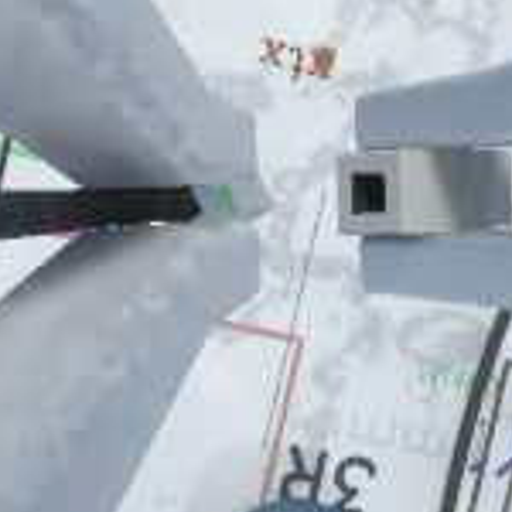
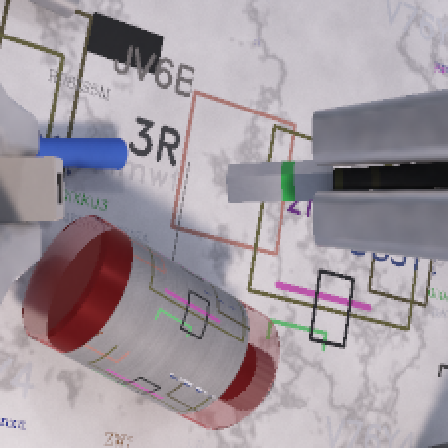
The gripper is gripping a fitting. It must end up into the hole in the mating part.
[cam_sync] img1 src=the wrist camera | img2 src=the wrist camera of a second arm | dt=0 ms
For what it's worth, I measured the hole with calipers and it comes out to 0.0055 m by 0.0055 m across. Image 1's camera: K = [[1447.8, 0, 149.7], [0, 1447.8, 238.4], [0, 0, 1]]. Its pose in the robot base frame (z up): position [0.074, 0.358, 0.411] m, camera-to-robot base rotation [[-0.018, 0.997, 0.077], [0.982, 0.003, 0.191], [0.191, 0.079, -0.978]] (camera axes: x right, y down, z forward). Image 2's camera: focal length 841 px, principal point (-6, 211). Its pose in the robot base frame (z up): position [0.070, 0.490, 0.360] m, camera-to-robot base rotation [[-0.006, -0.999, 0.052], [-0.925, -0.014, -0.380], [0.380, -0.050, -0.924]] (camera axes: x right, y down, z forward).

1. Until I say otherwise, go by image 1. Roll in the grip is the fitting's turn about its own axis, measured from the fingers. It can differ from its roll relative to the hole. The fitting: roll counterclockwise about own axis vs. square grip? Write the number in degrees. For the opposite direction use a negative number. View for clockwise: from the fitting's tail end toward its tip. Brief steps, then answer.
Across its tip, its midline runs from (243, 180) to (261, 217)
Square in the fingers, that would run from (251, 178) to (253, 219)
So it's rolled about 27° counterclockwise
Answer: 27
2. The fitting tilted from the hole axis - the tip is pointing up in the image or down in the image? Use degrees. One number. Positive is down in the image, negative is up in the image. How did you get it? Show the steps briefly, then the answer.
Tip at (252, 198)
30 mm back along its center line: (100, 208)
If it were straight, that would be at (62, 205)
The difference has a component of 4.4 px down in the image
At about 9.87 px/mm, that's 4.4 / 9.87 = 0.4 mm
Its tail end leans asin(0.4 / 30) = 1° that way, so its tip points up in the image
Answer: -1
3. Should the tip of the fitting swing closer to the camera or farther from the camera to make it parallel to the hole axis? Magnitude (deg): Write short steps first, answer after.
Tip at (252, 198)
30 mm back along its center line: (100, 208)
If it were straight, that would be at (62, 205)
The difference has a component of 34.9 px closer to the camera
At about 6.72 px/mm, that's 34.9 / 6.72 = 5.2 mm
Its tail end leans asin(5.2 / 30) = 10° that way, so its tip points farther from the camera
Answer: closer, 10°
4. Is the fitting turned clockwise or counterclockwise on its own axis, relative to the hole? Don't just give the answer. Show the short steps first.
Across its tip, its midline runs from (243, 180) to (261, 217)
Matched to the hole, that would run from (251, 178) to (253, 219)
So it's rolled about 27° counterclockwise
Answer: counterclockwise
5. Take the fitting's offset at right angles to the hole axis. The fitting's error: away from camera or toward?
Toward the camera.
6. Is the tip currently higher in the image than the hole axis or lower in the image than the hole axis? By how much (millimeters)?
lower, 0.2 mm
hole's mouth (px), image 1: (368, 193)
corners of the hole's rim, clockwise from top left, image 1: (350, 173), (384, 171), (386, 213), (352, 214)
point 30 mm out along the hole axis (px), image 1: (218, 198)
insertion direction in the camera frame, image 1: [0.70, -0.04, 0.71]
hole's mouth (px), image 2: (60, 188)
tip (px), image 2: (228, 183)
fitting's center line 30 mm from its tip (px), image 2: (432, 175)
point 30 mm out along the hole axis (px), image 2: (236, 184)
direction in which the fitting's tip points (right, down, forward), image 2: [-0.92, 0.03, 0.38]
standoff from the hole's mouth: 28.4 mm
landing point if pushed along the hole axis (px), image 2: (57, 187)
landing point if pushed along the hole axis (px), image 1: (392, 193)
